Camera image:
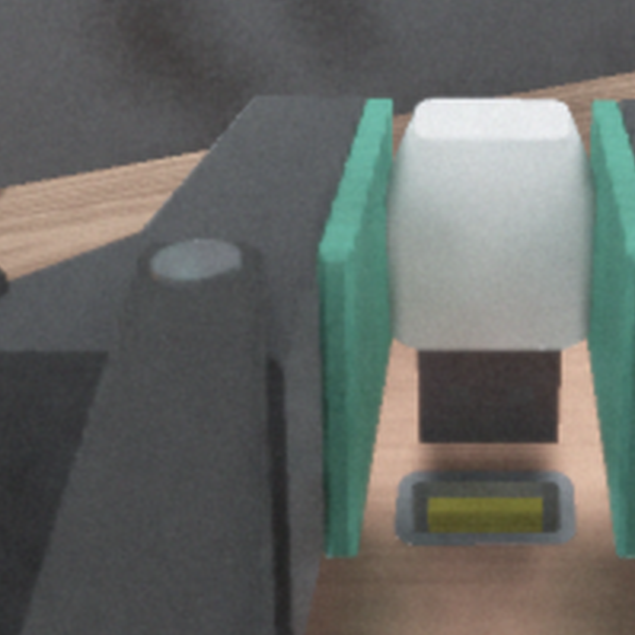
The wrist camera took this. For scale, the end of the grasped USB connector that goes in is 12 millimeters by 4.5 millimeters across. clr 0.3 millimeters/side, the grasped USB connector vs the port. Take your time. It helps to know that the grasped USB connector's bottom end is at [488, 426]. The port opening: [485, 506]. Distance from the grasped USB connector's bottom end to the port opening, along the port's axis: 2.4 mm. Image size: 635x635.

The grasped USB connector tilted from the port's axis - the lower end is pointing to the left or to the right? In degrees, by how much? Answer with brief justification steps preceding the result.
Lower end at [488, 426]
30 mm back along its center line: [492, 133]
If it were straight, that would be at [492, 133]
The difference has a component of 0.0 px to the left
At about 12.98 px/mm, that's 0.0 / 12.98 = 0.0 mm
Its back end leans asin(0.0 / 30) = 0° that way
=> 0°
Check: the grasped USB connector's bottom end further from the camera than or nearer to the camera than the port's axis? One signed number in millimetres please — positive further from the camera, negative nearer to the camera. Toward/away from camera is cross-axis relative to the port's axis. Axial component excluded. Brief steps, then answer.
Lower end at [488, 426], port at [485, 506]
Gap along the axis ≈ 2.4 mm
Pushed straight in, it lands at [488, 446]
Its miss has a component of 60.4 px further from the camera
Scale that way ≈ 9.37 px/mm
Offset = 60.4 / 9.37 = 6.4 mm
=> +6.4
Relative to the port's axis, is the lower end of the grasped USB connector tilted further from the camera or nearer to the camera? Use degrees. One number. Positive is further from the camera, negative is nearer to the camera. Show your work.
If it were straight, the grasped USB connector would be seen about 44° from end-on
It's seen about 44° from end-on
Its back end leans 44 - 44 = 0°
=> 0
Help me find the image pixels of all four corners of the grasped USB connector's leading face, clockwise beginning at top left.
[421, 406], [556, 407], [558, 446], [418, 446]
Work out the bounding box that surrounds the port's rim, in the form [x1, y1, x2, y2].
[407, 482, 562, 532]
